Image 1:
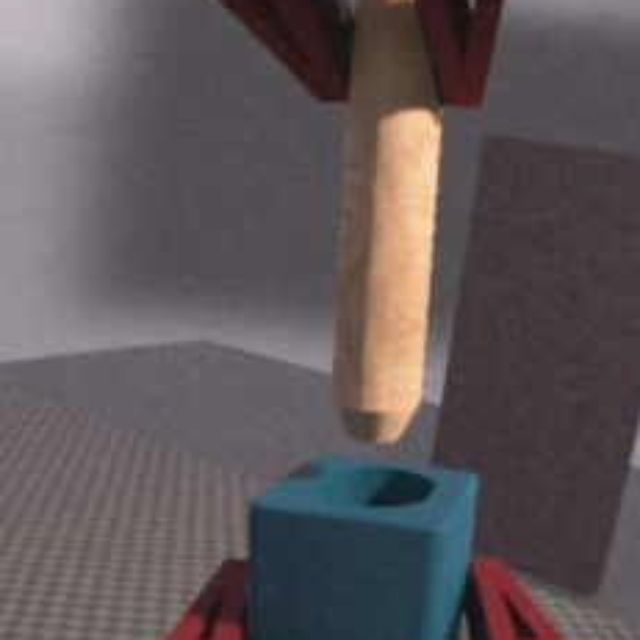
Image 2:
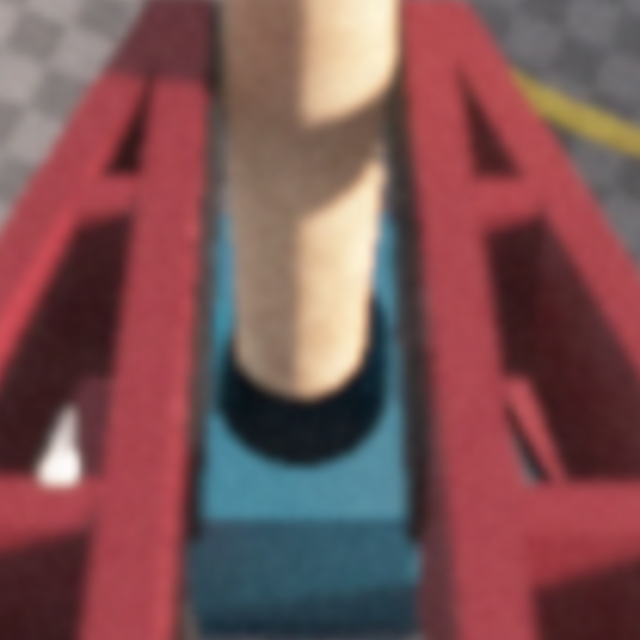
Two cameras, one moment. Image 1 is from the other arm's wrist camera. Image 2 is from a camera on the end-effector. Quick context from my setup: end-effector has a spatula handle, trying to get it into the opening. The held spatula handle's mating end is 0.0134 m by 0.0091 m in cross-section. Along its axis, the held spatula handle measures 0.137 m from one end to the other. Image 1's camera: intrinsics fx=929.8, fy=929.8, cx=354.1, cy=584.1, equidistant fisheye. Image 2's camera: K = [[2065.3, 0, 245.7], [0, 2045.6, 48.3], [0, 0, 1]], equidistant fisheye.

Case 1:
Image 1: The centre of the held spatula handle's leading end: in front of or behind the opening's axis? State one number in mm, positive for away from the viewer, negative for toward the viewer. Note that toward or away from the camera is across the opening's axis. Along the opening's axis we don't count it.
0.5
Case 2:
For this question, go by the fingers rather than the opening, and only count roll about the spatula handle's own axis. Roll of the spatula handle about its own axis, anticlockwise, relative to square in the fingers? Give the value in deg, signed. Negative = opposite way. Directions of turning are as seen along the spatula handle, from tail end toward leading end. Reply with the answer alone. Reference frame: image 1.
0
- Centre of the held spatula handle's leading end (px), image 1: [374, 435]
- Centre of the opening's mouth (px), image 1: [372, 485]
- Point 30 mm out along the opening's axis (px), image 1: [390, 224]
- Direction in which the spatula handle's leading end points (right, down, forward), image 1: [-0.06, 0.93, 0.36]
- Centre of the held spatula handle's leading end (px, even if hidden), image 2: [298, 328]
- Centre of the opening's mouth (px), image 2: [301, 360]
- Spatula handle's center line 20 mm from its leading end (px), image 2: [301, 221]
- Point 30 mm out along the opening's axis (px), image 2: [306, 201]
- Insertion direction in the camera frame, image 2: [0.01, 0.49, 0.87]
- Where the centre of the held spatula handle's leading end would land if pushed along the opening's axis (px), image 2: [297, 355]
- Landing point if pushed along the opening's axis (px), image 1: [370, 484]
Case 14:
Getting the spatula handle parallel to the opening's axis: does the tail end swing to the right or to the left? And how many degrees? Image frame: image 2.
0°
